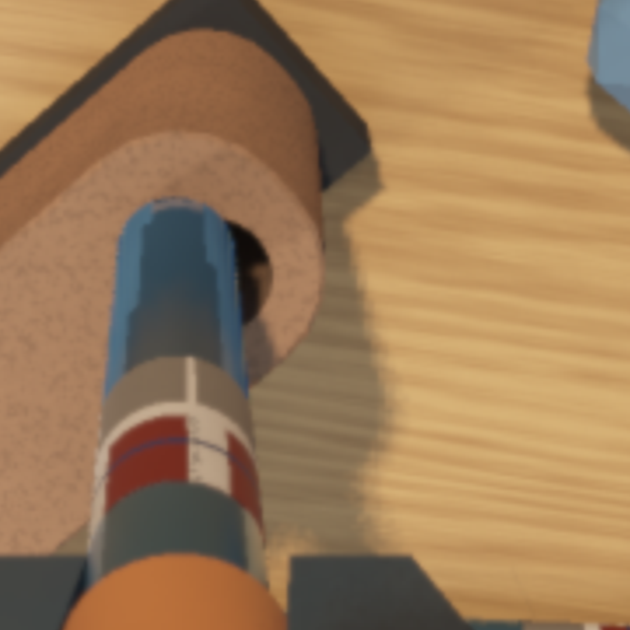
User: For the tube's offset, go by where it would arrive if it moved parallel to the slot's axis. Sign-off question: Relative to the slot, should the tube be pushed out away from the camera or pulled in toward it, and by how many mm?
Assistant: Out away from the camera, 2.6 mm

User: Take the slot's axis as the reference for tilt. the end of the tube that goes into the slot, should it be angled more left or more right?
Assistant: right

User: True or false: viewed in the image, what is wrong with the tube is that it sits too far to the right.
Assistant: False

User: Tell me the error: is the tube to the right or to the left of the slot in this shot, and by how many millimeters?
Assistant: To the left, 3.8 millimeters
